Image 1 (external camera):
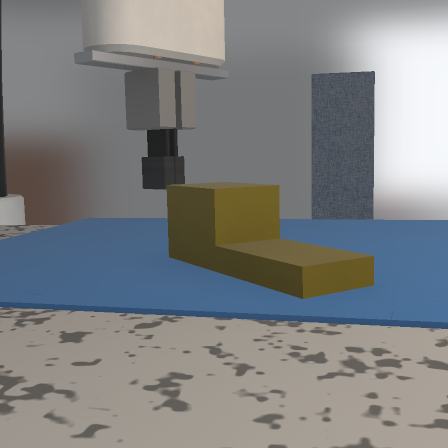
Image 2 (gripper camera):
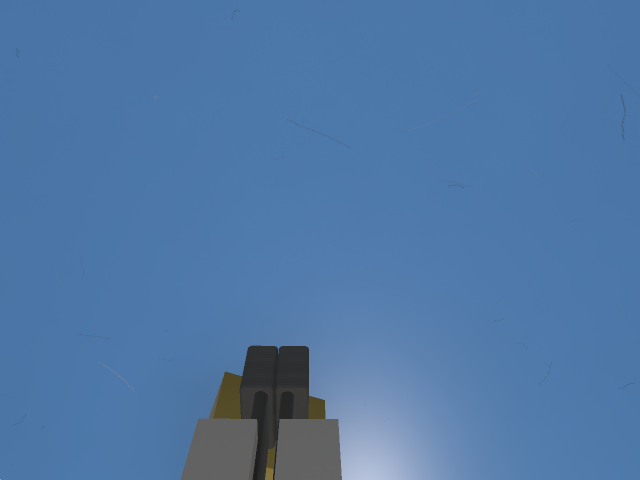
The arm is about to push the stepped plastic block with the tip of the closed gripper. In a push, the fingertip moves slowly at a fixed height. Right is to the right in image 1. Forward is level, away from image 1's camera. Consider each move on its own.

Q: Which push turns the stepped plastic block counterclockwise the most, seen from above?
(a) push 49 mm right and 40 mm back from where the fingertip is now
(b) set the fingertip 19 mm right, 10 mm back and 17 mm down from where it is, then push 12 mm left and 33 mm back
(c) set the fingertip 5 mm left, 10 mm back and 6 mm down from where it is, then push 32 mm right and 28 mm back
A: (b)
